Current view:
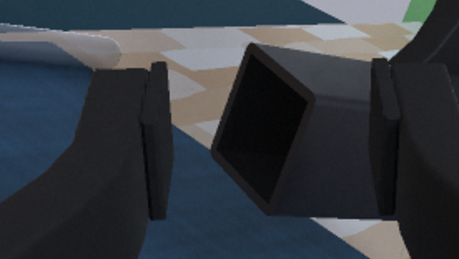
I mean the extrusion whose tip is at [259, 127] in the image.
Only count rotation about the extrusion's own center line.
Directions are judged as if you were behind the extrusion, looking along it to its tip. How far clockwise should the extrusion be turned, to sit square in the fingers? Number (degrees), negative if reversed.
2
